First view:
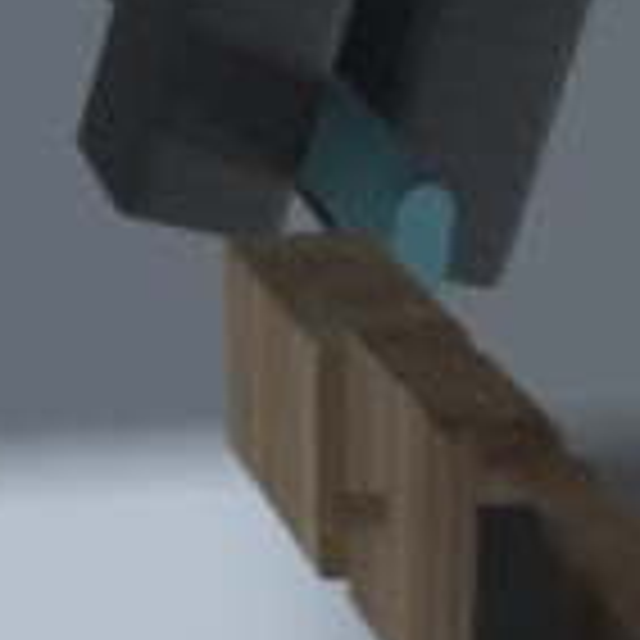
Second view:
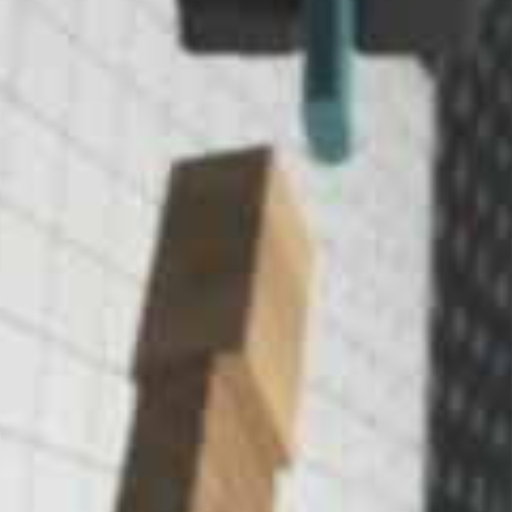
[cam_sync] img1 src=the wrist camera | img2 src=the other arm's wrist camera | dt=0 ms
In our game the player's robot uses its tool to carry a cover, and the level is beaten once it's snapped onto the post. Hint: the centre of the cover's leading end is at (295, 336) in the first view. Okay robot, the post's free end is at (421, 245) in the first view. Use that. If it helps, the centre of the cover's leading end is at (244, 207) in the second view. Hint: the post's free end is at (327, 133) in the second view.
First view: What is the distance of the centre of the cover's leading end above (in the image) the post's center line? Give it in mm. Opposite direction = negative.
-3.9

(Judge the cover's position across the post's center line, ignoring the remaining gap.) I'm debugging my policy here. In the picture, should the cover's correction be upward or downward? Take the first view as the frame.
Upward

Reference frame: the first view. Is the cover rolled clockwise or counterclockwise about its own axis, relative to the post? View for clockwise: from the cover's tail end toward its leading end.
counterclockwise

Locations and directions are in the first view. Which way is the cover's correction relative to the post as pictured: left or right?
Right

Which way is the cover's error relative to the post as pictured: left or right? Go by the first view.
Left

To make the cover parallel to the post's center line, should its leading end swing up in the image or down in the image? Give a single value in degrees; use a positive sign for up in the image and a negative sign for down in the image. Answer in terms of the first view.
6

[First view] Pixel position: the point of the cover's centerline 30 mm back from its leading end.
(443, 513)

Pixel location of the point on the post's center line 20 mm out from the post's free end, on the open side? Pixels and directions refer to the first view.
(535, 385)

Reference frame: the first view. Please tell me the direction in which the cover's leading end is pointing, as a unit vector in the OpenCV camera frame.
[-0.18, -0.22, 0.96]

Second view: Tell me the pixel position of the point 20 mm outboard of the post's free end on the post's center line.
(325, 342)

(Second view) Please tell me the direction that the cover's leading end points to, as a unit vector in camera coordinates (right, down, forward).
[0.06, -0.68, 0.73]

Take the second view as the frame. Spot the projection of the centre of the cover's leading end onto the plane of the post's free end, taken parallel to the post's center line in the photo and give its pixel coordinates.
(245, 186)

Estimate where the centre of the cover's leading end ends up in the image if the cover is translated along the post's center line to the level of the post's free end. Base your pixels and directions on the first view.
(285, 321)
